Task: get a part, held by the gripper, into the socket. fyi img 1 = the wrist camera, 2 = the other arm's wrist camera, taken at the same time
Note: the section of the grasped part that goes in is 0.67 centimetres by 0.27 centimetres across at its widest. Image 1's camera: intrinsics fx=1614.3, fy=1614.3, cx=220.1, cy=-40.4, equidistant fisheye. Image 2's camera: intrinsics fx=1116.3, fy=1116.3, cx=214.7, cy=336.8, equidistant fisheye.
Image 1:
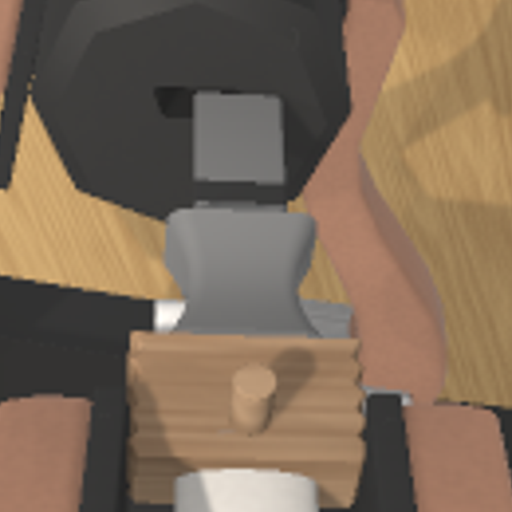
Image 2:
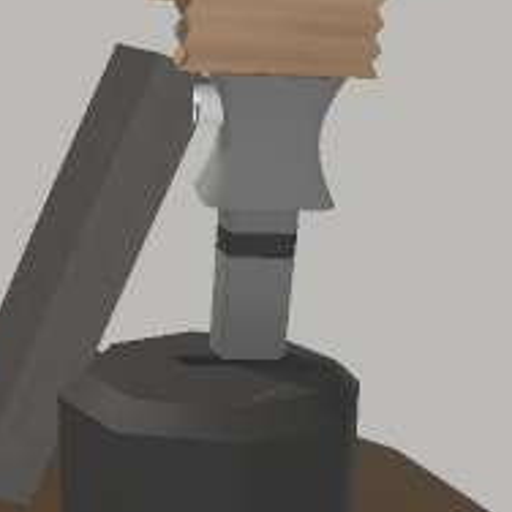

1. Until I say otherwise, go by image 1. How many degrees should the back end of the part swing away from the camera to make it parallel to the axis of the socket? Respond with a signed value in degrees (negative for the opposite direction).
-9.9

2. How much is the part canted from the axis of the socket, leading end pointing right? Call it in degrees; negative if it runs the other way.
-0.7

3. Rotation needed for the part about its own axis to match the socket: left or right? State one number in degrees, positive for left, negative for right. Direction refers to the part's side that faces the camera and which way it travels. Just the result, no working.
1.6

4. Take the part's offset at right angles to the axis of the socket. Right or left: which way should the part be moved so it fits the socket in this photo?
left
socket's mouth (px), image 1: [197, 103]
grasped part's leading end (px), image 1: [236, 105]
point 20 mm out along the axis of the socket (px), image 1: [193, 271]
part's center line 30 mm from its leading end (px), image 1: [244, 429]
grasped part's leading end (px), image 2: [249, 353]
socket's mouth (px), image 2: [214, 359]
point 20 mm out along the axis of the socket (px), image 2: [218, 121]
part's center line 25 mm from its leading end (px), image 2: [274, 61]
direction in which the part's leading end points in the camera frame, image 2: [-0.07, 0.90, 0.43]
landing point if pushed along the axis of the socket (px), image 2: [249, 357]
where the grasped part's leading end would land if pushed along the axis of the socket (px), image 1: [236, 102]

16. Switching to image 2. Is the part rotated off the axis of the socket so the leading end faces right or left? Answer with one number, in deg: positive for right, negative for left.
-3.1

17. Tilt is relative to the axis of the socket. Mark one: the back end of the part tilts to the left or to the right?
right
